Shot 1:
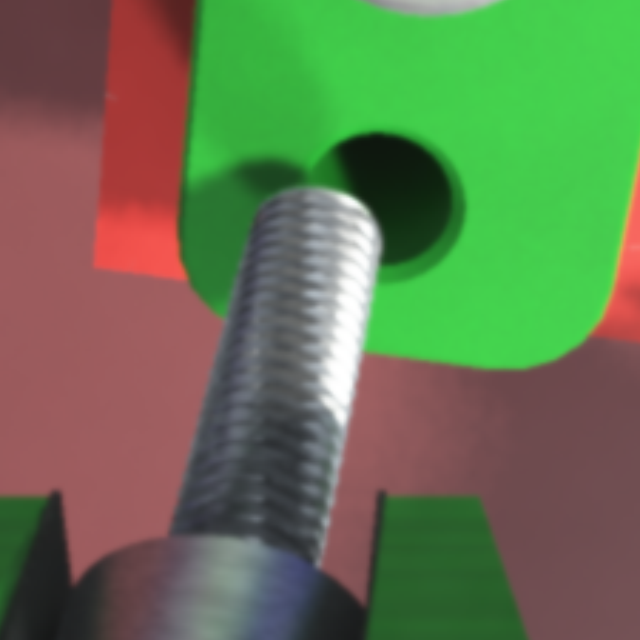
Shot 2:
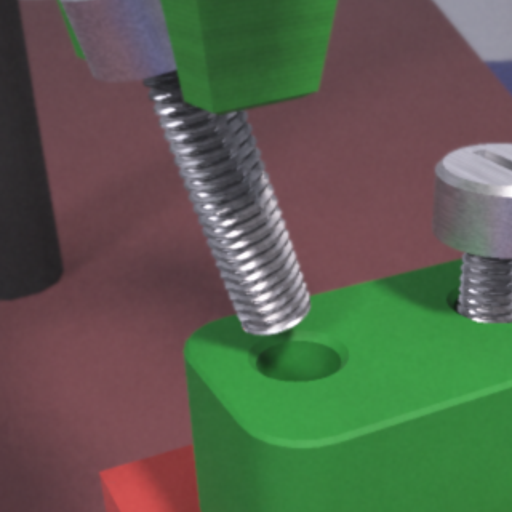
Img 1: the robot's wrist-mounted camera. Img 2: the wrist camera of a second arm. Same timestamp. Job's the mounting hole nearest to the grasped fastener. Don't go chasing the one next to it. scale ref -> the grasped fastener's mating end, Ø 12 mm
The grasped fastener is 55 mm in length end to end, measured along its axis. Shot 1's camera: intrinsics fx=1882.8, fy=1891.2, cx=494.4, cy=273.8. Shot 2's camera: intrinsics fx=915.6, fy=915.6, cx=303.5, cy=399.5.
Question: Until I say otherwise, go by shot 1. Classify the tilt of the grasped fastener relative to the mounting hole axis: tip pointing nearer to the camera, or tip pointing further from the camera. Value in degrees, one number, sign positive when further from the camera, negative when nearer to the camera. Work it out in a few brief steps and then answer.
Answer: Tip at (316, 233)
30 mm back along its center line: (258, 489)
If it were straight, that would be at (283, 406)
The difference has a component of 94.0 px further from the camera
At about 11.17 px/mm, that's 94.0 / 11.17 = 8.4 mm
Its rear end leans asin(8.4 / 30) = 16° that way, so its tip points nearer to the camera
Answer: -16
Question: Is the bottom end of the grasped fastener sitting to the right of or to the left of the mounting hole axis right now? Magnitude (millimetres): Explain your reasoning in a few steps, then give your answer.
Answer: Tip at (316, 233), mounting hole at (378, 205)
Gap along the axis ≈ 5.1 mm
Pushed straight in, it lands at (321, 209)
Its miss has a component of 55.6 px to the left
Scale that way ≈ 10.97 px/mm
Offset = 55.6 / 10.97 = 5.1 mm
Answer: 5.1 mm left
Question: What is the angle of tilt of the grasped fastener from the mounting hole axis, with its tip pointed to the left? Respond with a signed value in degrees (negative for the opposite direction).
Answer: -2
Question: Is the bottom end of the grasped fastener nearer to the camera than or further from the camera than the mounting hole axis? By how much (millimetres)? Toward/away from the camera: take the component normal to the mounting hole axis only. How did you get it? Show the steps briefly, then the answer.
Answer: Shot 1: tip at (316, 233), mounting hole at (378, 205)
Shot 2: tip at (276, 314), mounting hole at (298, 355)
Let g be the gap along the axis, d the offset away from shot 1's camera, and s the offset to the right in shot 1
s ≈ -5.1 mm
In shot 1 it looks 3.1 mm out along the axis: 0.42 g + 0.91 d + 0.03 s = 3.1
In shot 2 it looks 6.4 mm out along the axis: 0.86 g - 0.21 d - 0.46 s = 6.4
Solving: g = 5.0 mm, d = 1.3 mm
Answer: 1.3 mm further
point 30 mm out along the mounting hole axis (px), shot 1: (356, 369)
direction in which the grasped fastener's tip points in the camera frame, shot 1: [0.08, -0.67, 0.73]
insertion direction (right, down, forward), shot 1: [0.00, -0.45, 0.89]
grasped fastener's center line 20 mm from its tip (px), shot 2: (235, 204)
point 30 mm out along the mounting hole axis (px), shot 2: (293, 170)
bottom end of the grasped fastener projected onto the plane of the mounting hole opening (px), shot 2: (278, 342)
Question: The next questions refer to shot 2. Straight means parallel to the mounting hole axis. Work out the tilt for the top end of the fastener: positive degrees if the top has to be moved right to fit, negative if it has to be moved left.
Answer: +16°
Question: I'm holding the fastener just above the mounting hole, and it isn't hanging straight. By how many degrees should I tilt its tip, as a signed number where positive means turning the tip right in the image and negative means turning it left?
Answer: -16°
